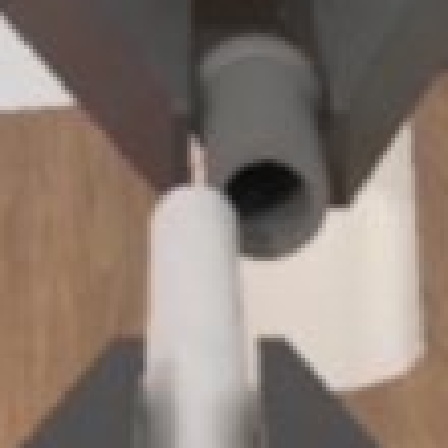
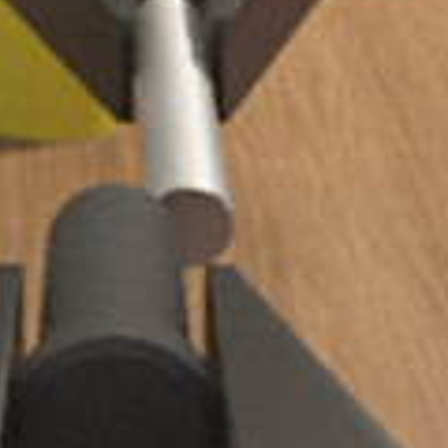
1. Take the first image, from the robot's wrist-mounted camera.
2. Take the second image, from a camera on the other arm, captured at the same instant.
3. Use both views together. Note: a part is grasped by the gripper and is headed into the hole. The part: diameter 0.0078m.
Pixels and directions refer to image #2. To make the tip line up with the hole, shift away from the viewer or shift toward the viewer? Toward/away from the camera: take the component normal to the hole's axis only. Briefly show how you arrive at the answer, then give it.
Image #2: tip at [189, 227], hole at [114, 247]
Image #1: tip at [194, 227], hole at [265, 202]
Let g be the gap along the axis, d the offset away from image #2's camera, and s the offset to the right in image #2
s ≈ 6.6 mm
In image #2 it looks 1.7 mm out along the axis: 0.38 g - 0.92 d + 0.05 s = 1.7
In image #1 it looks 1.6 mm out along the axis: 0.33 g + 0.93 d - 0.15 s = 1.6
Solving: g = 5.6 mm, d = 0.8 mm
So: toward
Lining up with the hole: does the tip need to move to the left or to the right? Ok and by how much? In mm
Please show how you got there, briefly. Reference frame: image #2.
Tip at [189, 227], hole at [114, 247]
Gap along the axis ≈ 5.6 mm
Pushed straight in, it lands at [192, 252]
Its miss has a component of 77.7 px to the right
Scale that way ≈ 11.75 px/mm
Offset = 77.7 / 11.75 = 6.6 mm
So: 6.6 mm left
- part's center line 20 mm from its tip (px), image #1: [196, 311]
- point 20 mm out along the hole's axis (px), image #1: [274, 281]
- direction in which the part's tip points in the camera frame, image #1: [0.00, -0.29, 0.96]
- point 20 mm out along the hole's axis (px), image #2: [114, 166]
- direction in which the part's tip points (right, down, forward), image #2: [0.00, 0.27, -0.96]
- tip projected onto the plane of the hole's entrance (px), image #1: [194, 206]
